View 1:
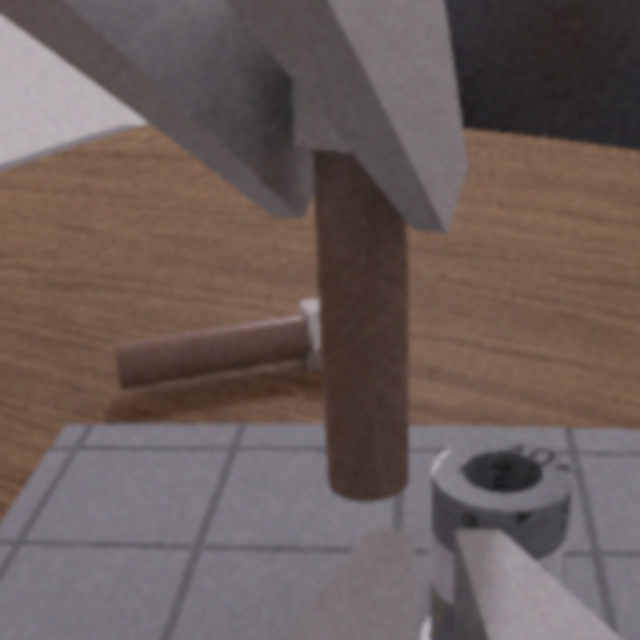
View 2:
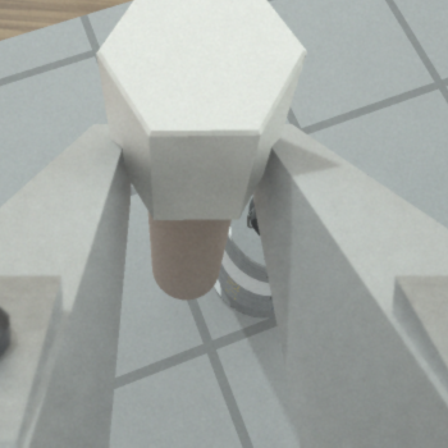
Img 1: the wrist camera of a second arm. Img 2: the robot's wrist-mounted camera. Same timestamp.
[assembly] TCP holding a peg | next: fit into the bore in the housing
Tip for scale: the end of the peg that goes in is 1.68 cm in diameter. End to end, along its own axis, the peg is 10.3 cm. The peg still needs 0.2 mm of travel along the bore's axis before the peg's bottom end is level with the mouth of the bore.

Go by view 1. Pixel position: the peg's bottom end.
(368, 479)

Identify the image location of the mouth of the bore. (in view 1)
(502, 471)

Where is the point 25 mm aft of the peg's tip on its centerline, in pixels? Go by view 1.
(365, 369)

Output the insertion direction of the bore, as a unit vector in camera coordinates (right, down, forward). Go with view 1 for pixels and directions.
[0.01, 0.84, 0.55]

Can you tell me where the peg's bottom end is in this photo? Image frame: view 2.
(185, 265)

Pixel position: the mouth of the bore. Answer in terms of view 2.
(281, 213)

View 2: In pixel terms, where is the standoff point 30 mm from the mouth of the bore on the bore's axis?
(299, 168)

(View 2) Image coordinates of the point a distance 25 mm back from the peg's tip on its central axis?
(188, 235)

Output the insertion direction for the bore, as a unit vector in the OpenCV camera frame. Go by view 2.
[0.00, 0.45, 0.89]

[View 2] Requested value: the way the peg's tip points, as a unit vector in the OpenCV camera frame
[0.00, 0.45, 0.89]

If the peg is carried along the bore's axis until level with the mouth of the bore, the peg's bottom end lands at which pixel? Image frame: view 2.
(185, 266)

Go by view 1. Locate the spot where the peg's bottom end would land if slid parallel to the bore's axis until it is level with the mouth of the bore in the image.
(368, 480)

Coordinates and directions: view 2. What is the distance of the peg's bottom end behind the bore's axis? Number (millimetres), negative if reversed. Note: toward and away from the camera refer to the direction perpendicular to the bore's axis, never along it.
-20.1

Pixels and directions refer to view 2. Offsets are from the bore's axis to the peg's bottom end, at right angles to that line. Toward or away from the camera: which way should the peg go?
Away from the camera

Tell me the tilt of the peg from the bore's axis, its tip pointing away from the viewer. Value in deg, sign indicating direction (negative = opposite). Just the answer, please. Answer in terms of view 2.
0

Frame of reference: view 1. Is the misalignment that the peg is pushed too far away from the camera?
No

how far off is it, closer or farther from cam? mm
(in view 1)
closer, 4.3 mm

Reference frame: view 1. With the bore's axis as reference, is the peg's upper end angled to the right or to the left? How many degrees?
0°
